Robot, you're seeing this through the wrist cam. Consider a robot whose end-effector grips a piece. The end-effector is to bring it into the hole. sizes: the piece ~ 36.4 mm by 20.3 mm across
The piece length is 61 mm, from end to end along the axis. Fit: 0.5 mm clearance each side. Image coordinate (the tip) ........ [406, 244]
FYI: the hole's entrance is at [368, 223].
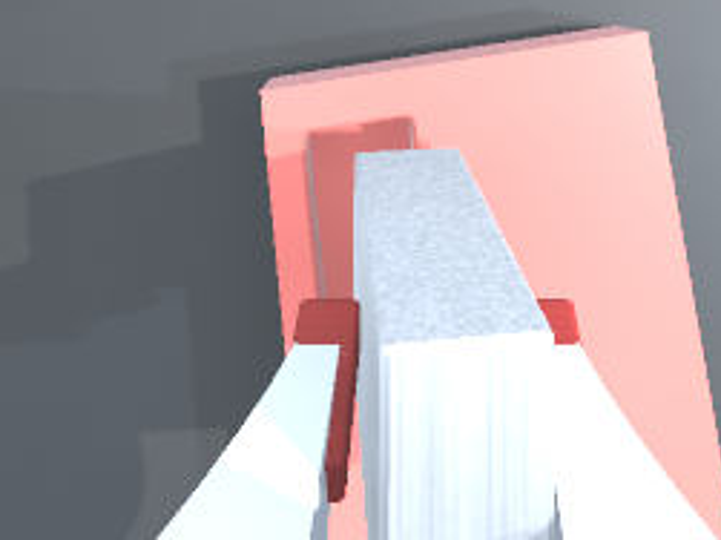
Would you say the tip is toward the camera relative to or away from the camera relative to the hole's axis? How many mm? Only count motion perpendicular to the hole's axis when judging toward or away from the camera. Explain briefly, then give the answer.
Tip at [406, 244], hole at [368, 223]
Gap along the axis ≈ 3.9 mm
Pushed straight in, it lands at [405, 237]
Its miss has a component of 19.9 px away from the camera
Scale that way ≈ 5.41 px/mm
Offset = 19.9 / 5.41 = 3.7 mm
So: away, 3.7 mm

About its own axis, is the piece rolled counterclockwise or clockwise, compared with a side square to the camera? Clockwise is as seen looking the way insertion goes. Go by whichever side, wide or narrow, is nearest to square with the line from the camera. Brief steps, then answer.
Across its tip, its midline runs from [358, 247] to [453, 240]
Square to the camera, that would run from [360, 259] to [451, 229]
So it's rolled about 14° clockwise
So: clockwise

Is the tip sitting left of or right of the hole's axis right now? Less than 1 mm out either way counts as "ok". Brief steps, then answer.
Tip at [406, 244], hole at [368, 223]
Gap along the axis ≈ 3.9 mm
Pushed straight in, it lands at [405, 237]
Its miss has a component of 34.5 px right
Scale that way ≈ 5.14 px/mm
Offset = 34.5 / 5.14 = 6.7 mm
So: right

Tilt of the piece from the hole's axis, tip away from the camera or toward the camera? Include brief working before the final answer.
Tip at [406, 244]
50 mm back along its center line: [452, 438]
If it were straight, that would be at [433, 382]
The difference has a component of 60.5 px away from the camera
At about 8.74 px/mm, that's 60.5 / 8.74 = 6.9 mm
Its rear end leans asin(6.9 / 50) = 8° that way, so its tip points toward the camera
So: toward

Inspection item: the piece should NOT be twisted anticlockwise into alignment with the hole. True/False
False

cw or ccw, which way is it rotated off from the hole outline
cw

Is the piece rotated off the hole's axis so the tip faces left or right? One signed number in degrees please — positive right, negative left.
-2
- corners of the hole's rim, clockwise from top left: [303, 133], [410, 116], [435, 315], [324, 337]
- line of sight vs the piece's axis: 27°
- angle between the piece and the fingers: 24°
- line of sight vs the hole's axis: 17°
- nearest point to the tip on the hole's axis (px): [369, 230]
